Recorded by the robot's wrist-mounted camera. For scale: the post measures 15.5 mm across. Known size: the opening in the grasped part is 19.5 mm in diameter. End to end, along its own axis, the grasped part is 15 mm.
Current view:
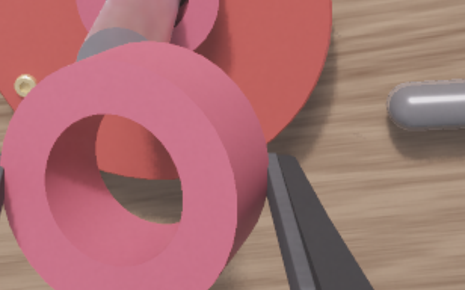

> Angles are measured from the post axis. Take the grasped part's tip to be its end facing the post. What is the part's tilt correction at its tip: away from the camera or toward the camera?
The tip needs 5° toward the camera.

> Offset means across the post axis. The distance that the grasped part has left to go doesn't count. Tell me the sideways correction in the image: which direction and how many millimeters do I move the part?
Left, 10 mm

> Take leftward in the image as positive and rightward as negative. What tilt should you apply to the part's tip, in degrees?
18°

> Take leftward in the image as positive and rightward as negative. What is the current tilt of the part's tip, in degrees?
-18°

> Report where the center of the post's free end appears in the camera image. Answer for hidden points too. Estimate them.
(118, 68)

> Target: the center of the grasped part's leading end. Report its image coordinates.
(156, 156)

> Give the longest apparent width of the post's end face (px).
86 px

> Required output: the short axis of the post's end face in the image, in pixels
80 px

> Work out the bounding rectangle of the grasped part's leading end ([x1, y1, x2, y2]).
[55, 41, 268, 272]

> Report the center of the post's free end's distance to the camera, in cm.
15.5 cm

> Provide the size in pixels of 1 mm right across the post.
5.6

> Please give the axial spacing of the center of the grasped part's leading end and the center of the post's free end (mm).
30 mm

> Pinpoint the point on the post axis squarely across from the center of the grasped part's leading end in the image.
(88, 145)

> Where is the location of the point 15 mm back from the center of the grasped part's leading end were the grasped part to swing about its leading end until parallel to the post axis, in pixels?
(144, 212)

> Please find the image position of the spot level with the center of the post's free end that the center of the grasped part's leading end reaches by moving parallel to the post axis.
(173, 76)
